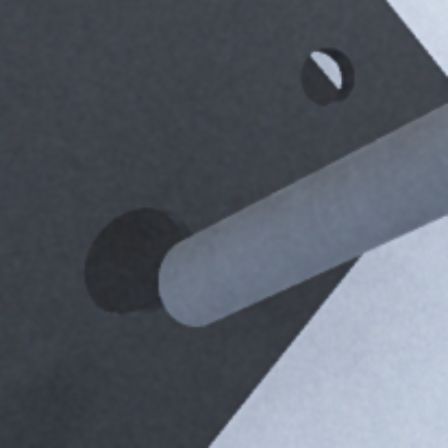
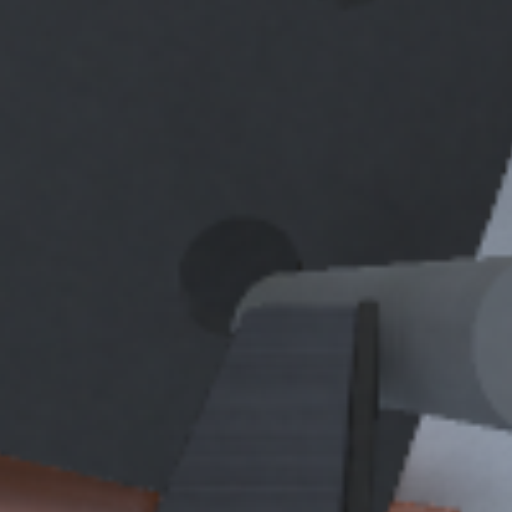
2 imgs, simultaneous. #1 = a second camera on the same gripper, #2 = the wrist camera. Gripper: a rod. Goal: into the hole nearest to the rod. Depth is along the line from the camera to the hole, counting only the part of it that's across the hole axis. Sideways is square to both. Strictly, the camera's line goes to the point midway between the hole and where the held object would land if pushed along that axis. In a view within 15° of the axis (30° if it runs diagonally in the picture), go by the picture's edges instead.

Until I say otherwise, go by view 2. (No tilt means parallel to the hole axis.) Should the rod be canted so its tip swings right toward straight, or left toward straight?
Right
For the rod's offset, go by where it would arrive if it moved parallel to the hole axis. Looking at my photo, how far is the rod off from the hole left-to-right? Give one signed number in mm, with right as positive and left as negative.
+3.6 mm
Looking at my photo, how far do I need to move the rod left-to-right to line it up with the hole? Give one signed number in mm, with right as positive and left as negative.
-3.6 mm
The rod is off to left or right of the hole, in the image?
Right
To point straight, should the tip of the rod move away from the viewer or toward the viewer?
toward
